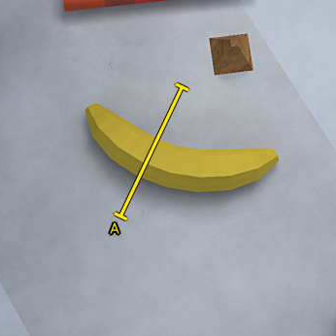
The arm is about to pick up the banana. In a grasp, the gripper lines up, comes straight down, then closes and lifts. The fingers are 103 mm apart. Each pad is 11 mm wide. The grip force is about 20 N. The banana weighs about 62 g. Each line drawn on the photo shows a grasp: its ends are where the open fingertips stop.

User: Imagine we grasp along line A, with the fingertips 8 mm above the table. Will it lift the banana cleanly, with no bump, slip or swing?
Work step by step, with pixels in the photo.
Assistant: Open fingertips: (120, 216) and (182, 87)
Way in: clear.
The fingers overlap it by 18 mm from their tips.
Width at the pads: 31 mm
Once gripped, the pads press on it about 5° from head-on.
Weight: about 62 g
Center of mass: (175, 157), 19 mm horizontally from the middle of where it's gripped
The pads can hold that.
Answer: Yes.
